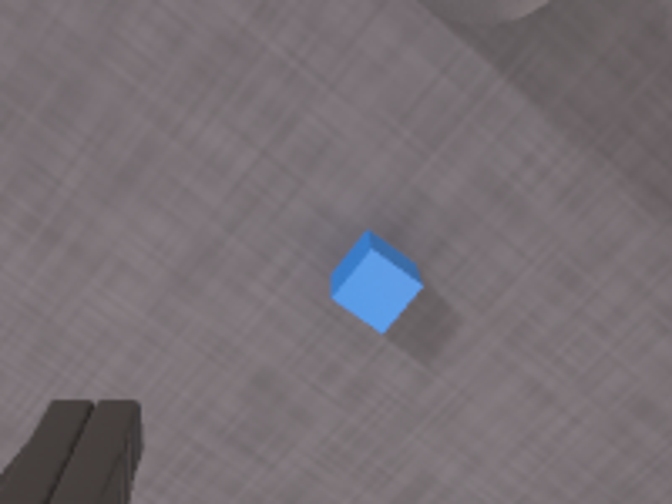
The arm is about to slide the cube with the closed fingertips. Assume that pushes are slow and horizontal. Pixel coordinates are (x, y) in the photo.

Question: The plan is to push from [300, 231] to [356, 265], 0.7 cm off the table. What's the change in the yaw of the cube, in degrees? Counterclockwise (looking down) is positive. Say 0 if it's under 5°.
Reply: 0

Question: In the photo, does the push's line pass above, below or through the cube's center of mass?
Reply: Through it

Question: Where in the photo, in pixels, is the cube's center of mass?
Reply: [375, 280]

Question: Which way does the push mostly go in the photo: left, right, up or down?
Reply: right
